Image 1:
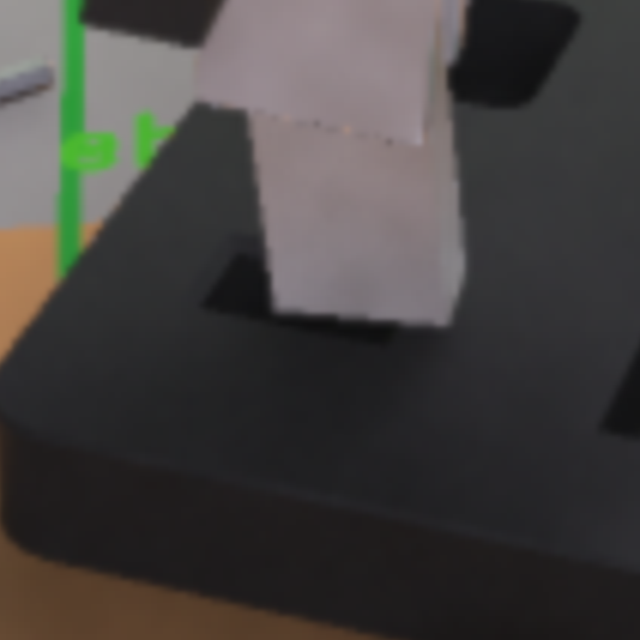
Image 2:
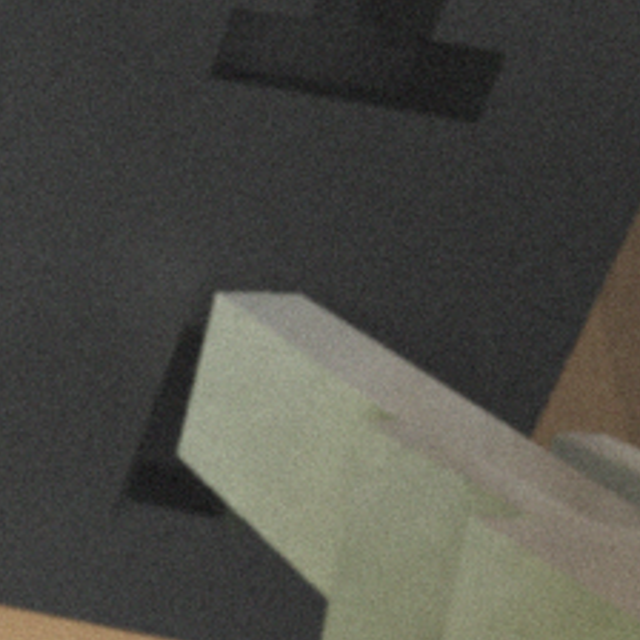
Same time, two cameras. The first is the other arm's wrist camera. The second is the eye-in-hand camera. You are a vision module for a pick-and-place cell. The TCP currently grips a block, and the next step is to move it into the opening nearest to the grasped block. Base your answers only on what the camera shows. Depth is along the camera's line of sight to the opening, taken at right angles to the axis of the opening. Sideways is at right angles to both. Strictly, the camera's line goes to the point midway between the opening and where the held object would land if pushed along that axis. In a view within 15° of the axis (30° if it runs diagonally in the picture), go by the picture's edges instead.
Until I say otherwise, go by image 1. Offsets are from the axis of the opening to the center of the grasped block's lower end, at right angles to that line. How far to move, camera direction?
2.2 mm away from the camera.

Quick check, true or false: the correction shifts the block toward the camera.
False

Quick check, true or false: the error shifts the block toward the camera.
True

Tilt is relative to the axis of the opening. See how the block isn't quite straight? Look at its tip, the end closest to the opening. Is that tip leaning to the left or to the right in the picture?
Right

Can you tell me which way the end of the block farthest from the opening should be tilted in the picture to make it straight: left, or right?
Right

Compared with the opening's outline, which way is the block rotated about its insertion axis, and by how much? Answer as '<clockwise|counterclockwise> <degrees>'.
counterclockwise 7

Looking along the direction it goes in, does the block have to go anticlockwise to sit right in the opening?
No

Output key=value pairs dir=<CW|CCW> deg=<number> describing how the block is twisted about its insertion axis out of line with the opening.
dir=CCW deg=7

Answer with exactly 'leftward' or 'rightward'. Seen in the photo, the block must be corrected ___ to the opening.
leftward

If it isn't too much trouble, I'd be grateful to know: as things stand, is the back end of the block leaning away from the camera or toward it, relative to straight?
Toward

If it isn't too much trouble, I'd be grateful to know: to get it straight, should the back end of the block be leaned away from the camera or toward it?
Away
